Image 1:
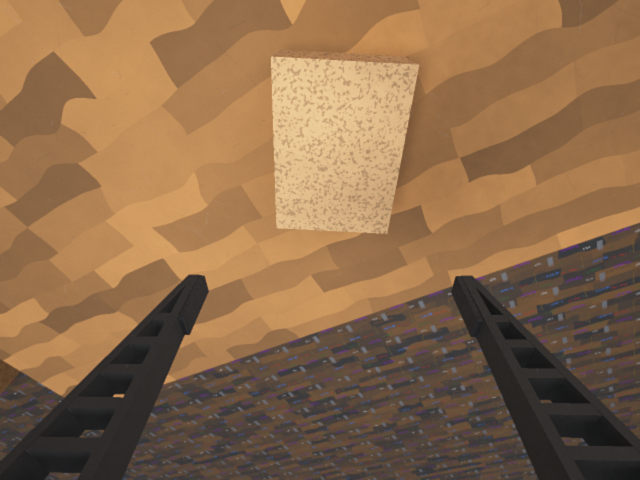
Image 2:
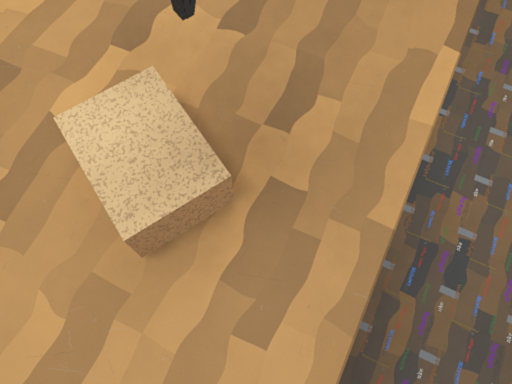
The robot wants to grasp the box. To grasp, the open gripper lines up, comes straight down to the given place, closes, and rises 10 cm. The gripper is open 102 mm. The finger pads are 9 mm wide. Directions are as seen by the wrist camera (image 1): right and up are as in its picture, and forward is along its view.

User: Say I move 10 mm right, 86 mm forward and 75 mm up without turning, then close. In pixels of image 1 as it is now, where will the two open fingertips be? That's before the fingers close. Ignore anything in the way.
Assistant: [264, 156] and [416, 155]

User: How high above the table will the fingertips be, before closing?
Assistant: 39 mm

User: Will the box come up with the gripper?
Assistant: Yes.

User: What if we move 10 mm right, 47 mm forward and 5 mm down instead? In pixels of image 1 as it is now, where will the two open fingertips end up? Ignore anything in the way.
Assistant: [253, 280] and [435, 281]

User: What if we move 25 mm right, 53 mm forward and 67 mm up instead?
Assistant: [281, 155] and [459, 154]

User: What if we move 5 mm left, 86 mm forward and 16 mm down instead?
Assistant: [243, 290] and [394, 290]

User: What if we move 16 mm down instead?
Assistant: [207, 320] and [452, 322]

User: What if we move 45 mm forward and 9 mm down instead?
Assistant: [234, 288] and [419, 289]

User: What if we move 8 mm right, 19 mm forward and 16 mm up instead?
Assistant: [237, 244] and [453, 245]

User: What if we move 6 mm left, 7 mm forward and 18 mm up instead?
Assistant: [199, 239] and [433, 239]

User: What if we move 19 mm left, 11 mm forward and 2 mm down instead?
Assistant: [173, 284] and [400, 285]
